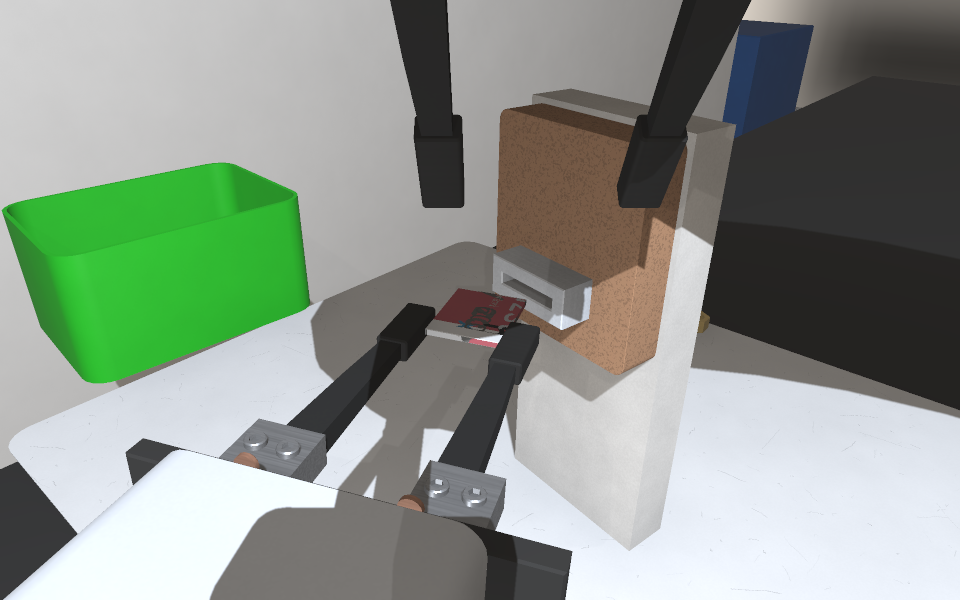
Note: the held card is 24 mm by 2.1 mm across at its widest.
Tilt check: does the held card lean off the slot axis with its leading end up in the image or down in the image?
up
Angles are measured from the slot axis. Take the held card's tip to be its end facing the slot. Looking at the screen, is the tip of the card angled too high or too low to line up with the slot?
Too high
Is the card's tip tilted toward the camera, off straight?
No.
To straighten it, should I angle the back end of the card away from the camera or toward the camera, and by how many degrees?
Away from the camera, 31 degrees
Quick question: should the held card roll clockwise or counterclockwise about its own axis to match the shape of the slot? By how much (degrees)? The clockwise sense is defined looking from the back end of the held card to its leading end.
counterclockwise, 1 degree
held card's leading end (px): (492, 295)
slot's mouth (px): (525, 290)
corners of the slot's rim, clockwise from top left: (502, 272), (551, 299), (550, 309), (501, 283)
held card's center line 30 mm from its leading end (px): (464, 335)
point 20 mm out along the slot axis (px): (481, 306)
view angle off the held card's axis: 29 degrees
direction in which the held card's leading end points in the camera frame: [0.29, -0.41, 0.86]
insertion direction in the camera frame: [0.78, -0.28, 0.55]
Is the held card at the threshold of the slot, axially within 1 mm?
no
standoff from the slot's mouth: 16 mm
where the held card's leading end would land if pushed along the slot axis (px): (526, 283)
